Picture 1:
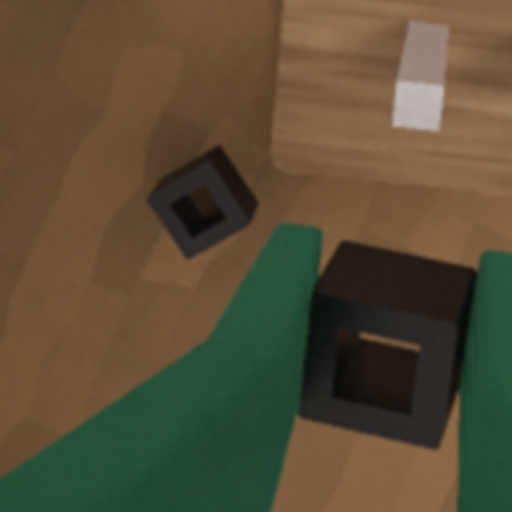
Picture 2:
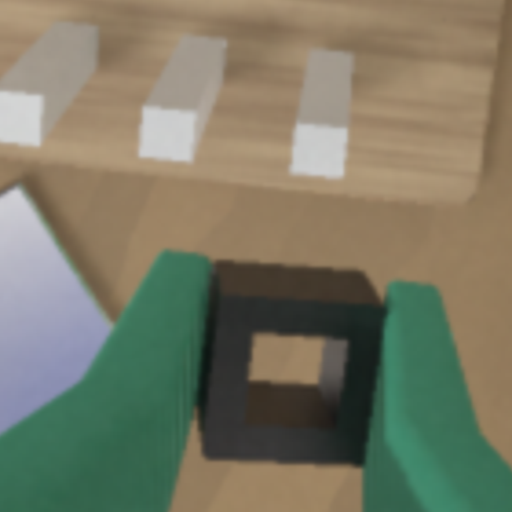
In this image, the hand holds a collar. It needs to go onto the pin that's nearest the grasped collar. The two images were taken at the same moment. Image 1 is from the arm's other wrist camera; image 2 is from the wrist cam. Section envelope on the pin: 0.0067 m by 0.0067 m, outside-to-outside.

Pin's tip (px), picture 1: (418, 105)
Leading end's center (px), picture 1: (401, 313)
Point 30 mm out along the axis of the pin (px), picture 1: (407, 177)
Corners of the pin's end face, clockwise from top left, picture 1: (396, 80), (444, 85), (439, 130), (392, 125)
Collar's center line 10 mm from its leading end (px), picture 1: (375, 371)
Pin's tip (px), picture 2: (319, 150)
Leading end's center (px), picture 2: (280, 340)
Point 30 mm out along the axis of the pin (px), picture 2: (308, 239)
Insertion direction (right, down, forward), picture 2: [0.01, -0.23, 0.97]
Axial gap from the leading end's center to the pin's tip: 60.6 mm
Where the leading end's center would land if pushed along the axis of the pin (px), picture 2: (312, 128)
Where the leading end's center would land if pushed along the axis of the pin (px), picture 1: (424, 126)
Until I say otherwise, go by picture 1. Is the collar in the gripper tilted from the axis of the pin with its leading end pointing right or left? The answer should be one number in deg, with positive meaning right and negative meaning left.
10
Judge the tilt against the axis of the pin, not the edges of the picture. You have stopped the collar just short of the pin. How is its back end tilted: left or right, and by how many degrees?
Left, 10°
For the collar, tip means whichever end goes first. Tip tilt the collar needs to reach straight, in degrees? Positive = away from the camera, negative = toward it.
+8°
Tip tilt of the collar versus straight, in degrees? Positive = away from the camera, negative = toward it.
-8°
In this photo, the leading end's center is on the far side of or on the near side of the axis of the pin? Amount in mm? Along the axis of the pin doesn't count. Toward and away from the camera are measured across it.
Far side, 2.8 mm
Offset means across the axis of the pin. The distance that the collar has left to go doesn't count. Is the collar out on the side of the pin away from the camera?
Yes
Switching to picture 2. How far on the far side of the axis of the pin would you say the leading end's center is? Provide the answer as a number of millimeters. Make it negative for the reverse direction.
-2.8
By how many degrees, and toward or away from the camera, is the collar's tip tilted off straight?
8 degrees, away from the camera.
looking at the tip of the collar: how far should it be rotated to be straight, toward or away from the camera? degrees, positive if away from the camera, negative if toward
-8°
